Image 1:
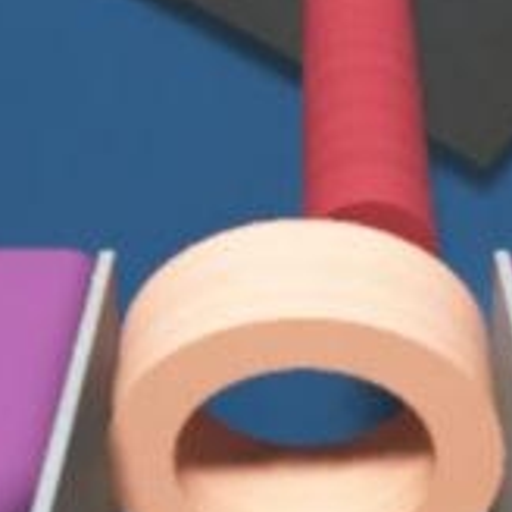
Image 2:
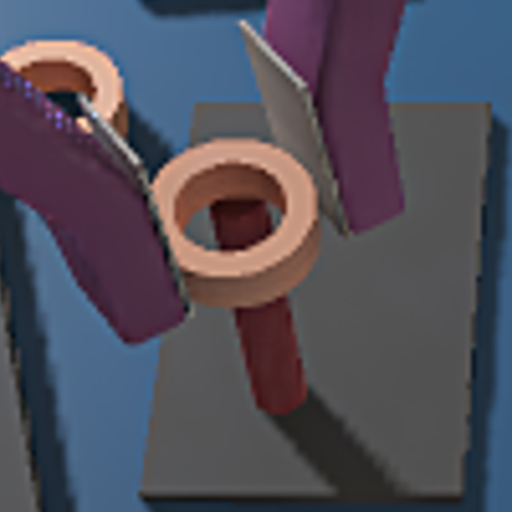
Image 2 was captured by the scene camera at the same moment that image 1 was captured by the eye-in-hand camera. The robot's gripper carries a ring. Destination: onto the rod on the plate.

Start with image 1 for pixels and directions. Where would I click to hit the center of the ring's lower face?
[304, 359]

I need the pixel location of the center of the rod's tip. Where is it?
[369, 255]

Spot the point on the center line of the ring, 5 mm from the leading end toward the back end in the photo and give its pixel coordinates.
[304, 419]

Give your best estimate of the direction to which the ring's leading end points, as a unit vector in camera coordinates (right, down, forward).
[0.00, -0.50, 0.87]

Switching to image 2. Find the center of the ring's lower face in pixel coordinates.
[237, 240]

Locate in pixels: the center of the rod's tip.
[235, 193]

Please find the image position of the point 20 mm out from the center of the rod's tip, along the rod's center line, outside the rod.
[216, 106]

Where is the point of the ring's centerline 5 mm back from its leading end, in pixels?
[233, 220]

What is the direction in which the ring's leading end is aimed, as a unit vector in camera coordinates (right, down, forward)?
[-0.06, 0.55, 0.83]

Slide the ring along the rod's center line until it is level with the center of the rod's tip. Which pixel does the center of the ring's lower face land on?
[237, 243]

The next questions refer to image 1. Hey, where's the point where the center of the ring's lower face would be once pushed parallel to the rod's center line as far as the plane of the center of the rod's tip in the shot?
[304, 352]

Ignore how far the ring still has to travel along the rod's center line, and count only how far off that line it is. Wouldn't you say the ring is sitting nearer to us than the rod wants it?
No

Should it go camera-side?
Yes.

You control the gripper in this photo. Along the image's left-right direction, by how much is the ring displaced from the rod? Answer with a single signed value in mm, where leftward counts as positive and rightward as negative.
+4.4 mm

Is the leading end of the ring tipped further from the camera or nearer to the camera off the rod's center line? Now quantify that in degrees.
Nearer, 2°

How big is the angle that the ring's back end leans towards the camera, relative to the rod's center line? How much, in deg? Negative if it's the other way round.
-2

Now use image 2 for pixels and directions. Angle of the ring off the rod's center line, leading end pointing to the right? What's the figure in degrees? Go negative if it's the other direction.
-1
